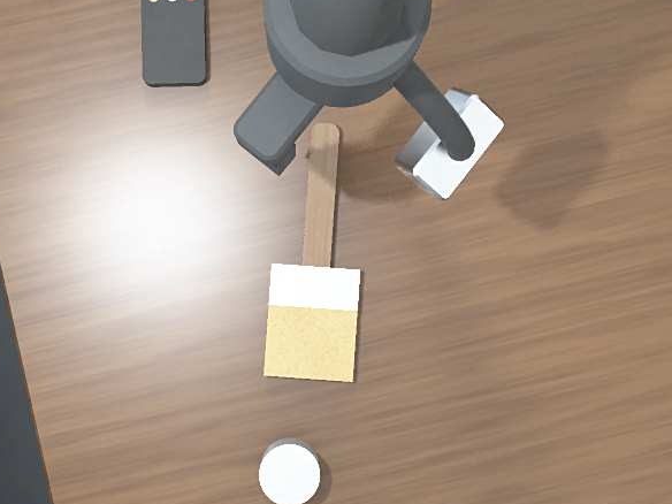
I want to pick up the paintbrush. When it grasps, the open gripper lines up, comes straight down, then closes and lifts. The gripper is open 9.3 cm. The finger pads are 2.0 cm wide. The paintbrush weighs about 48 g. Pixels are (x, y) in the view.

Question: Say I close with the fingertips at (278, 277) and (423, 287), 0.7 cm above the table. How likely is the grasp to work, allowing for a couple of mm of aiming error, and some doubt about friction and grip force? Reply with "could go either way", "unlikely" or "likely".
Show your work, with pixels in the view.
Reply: Way in: a finger hits the paintbrush at (275, 292).
Answer: unlikely
